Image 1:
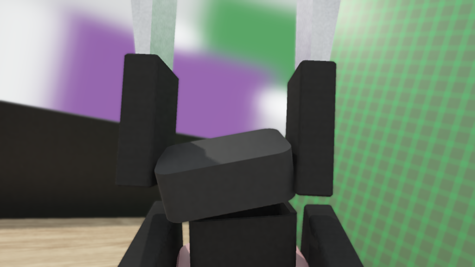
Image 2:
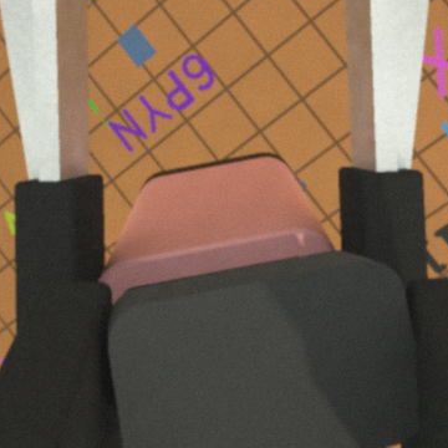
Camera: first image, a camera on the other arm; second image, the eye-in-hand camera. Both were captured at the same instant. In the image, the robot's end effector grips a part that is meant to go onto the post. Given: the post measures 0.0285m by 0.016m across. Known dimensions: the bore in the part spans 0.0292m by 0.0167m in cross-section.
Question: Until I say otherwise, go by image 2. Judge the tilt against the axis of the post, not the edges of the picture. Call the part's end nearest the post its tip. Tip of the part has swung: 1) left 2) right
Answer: 1
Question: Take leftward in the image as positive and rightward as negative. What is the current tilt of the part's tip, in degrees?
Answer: 8°
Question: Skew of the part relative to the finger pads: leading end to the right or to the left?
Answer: Left
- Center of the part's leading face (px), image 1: (229, 192)
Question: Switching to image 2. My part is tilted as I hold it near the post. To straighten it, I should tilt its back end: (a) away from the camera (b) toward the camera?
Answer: a
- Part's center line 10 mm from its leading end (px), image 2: (265, 369)
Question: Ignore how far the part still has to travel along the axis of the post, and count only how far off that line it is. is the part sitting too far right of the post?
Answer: yes
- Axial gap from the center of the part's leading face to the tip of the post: 5.6 mm
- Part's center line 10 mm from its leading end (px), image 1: (223, 158)
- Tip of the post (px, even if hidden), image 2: (226, 368)
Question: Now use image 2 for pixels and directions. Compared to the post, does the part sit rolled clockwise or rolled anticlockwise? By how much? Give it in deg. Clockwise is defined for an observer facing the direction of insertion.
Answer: 2° clockwise
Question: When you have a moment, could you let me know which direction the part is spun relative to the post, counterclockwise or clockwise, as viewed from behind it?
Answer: Clockwise
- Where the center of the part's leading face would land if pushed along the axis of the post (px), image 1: (230, 213)
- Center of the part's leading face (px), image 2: (248, 350)
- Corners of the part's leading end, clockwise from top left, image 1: (172, 187), (279, 166), (300, 199), (165, 226)
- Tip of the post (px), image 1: (240, 206)
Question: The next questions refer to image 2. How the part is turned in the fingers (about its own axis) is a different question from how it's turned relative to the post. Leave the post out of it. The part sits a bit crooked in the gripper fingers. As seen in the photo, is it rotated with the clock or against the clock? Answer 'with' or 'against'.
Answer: against
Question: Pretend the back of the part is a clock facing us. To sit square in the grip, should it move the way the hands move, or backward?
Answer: It should move the way the hands move, 9°.
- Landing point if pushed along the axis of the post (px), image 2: (246, 332)
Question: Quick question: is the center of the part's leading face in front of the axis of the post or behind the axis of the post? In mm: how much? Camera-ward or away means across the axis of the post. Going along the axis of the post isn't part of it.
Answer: 4.4 mm in front
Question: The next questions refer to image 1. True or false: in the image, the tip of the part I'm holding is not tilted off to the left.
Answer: True
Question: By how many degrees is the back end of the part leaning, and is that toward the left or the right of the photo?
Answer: 8°, toward the left.
